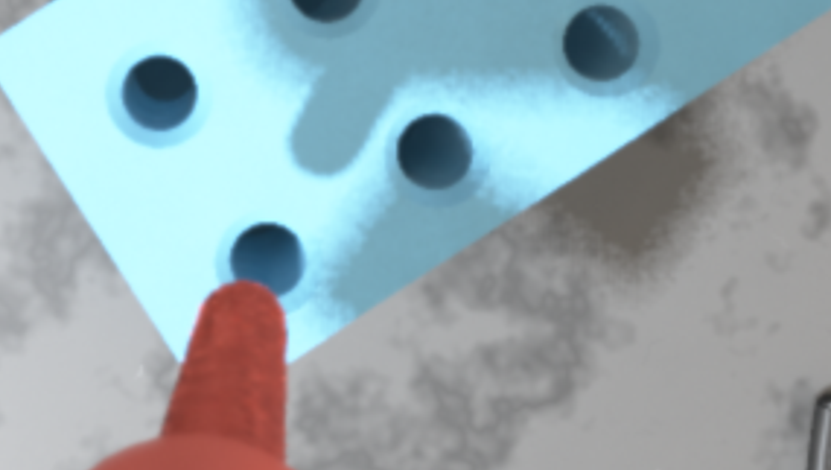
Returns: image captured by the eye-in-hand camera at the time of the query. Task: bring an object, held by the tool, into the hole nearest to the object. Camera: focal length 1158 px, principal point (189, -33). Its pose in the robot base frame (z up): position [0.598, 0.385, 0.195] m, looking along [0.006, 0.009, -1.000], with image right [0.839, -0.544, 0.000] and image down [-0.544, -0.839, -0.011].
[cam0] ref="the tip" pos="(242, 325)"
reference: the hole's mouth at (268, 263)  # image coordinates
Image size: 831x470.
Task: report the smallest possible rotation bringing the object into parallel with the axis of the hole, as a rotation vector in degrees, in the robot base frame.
[4, 4, 0]
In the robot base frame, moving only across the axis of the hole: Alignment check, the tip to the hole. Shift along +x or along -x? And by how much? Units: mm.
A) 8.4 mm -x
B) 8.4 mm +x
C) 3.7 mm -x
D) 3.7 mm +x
D
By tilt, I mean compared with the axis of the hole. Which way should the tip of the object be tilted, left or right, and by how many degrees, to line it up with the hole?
Left, 5 degrees
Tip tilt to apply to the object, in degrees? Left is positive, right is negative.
+5°
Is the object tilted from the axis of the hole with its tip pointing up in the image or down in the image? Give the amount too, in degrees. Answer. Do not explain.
Down, 1°
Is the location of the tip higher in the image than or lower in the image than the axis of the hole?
Higher
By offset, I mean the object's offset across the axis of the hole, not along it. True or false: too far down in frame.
False
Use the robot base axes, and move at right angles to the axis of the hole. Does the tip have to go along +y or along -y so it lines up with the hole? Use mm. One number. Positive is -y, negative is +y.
3.4
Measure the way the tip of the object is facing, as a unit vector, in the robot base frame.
[0.06, -0.07, -1.00]
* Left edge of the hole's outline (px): (229, 263)
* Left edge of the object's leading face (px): (197, 324)
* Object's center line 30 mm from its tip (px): (225, 427)
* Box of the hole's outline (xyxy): [230, 224, 307, 302]
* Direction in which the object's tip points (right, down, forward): [0.09, 0.04, 1.00]
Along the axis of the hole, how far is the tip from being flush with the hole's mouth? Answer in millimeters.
Can't tell exactly when looking along the axis: roughly 24 to 40 mm. A look from the side would settle it.
